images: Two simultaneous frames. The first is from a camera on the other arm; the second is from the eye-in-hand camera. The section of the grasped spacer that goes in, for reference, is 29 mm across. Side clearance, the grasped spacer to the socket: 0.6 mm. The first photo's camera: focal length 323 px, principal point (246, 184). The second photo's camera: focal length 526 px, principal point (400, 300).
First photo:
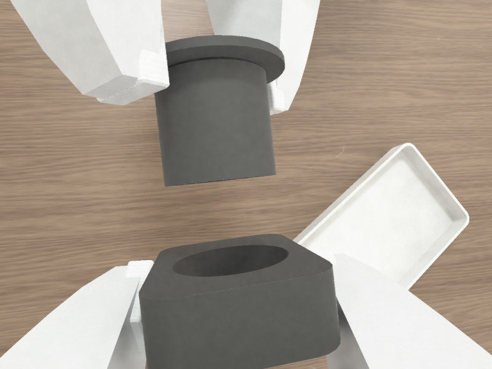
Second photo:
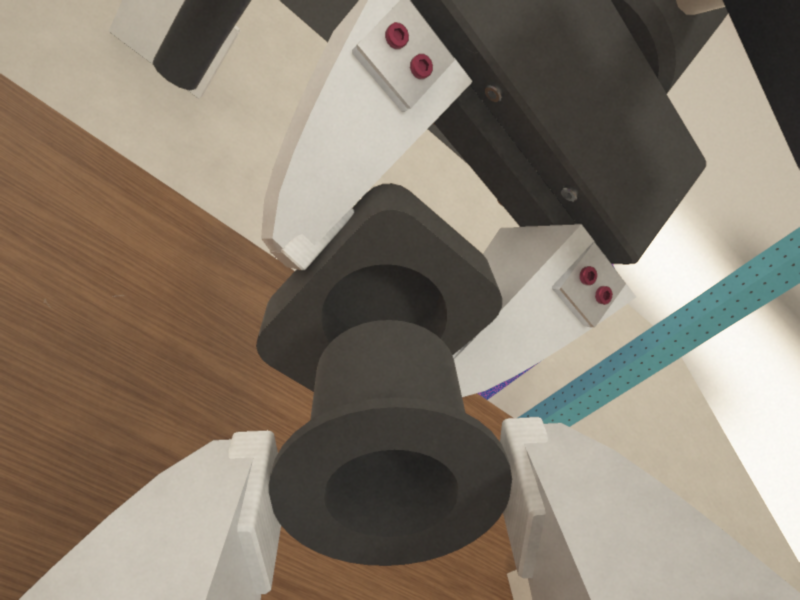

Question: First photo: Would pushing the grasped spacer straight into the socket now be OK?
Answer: Yes. It's lined up and straight, so push it straight in.
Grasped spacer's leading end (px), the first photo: (221, 180)
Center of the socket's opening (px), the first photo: (230, 258)
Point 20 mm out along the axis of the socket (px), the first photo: (222, 182)
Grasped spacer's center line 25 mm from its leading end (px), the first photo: (210, 85)
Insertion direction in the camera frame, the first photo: [0.11, 0.99, 0.01]
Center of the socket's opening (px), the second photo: (384, 319)
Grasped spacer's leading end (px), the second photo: (386, 377)
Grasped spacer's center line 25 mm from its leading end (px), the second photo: (390, 475)
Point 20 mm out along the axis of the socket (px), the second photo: (387, 374)
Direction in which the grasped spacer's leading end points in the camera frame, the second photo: [-0.05, -0.54, 0.84]
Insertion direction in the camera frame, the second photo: [-0.05, -0.54, 0.84]
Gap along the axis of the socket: 2.04 cm
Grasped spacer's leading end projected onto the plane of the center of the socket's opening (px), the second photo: (383, 321)
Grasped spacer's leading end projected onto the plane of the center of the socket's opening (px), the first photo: (230, 258)

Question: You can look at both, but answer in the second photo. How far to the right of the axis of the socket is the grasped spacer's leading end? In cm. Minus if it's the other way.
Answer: -0.02
